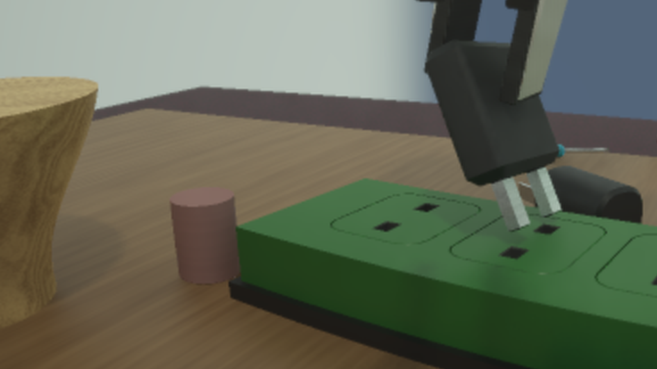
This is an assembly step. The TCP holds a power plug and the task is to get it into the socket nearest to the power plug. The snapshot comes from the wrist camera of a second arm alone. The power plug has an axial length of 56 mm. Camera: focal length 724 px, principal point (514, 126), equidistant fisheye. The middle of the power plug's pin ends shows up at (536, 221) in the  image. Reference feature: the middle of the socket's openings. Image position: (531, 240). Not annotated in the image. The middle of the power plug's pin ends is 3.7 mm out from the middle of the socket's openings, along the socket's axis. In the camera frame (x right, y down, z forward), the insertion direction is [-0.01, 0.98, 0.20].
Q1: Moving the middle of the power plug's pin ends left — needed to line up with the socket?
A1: yes

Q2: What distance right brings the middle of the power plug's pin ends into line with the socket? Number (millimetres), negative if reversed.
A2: -1.6

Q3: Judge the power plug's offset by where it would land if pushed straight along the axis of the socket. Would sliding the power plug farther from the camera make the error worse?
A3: Yes

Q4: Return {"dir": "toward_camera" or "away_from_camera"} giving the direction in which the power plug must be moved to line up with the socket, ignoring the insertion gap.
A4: {"dir": "toward_camera"}

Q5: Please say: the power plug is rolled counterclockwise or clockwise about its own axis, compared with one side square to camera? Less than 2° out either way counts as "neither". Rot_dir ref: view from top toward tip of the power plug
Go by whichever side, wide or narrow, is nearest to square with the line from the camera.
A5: clockwise

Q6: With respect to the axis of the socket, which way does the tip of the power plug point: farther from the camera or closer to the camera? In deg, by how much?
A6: 17.0° closer

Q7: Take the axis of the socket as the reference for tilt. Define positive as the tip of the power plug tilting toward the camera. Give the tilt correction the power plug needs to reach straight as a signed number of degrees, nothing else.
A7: -17.0

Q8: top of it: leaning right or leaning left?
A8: left

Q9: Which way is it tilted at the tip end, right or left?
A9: right

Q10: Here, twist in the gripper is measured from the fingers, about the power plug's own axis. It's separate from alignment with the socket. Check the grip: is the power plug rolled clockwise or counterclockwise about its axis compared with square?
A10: clockwise
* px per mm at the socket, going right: 3.5
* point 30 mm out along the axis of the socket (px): (533, 139)
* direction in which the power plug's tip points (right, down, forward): [0.35, 0.93, -0.10]
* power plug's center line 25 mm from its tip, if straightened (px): (538, 139)
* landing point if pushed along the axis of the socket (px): (536, 233)
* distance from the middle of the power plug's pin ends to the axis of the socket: 6.5 mm
